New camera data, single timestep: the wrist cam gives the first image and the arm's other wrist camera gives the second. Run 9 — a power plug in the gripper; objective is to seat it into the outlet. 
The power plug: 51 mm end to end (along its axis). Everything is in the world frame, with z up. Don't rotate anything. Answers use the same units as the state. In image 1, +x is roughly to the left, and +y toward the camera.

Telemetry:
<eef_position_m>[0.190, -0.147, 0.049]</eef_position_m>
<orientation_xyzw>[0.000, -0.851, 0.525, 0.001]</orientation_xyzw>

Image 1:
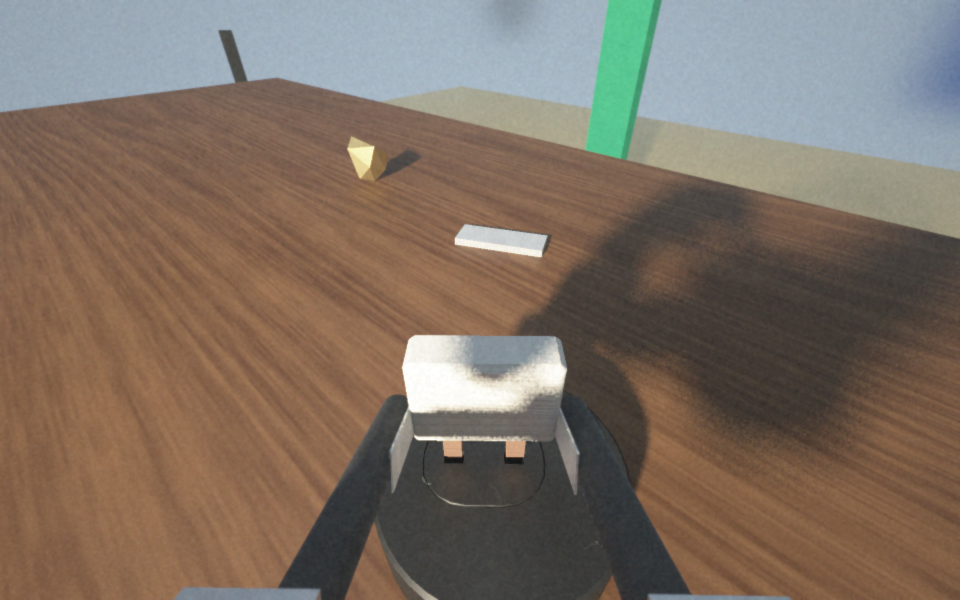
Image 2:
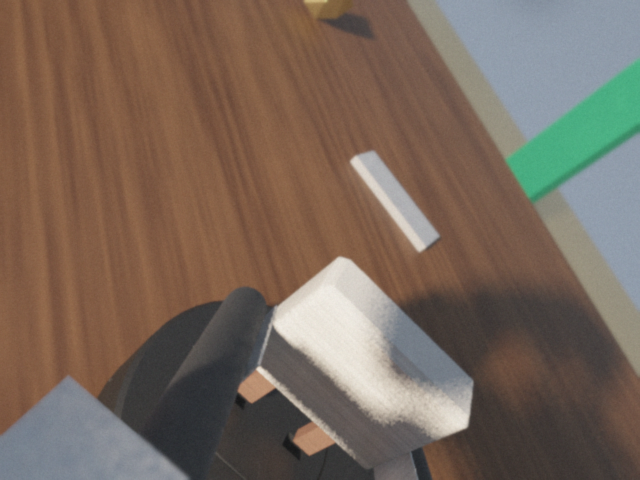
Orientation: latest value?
[0.000, -0.851, 0.525, 0.001]
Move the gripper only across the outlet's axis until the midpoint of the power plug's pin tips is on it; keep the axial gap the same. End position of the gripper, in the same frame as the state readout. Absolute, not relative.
[0.190, -0.147, 0.049]
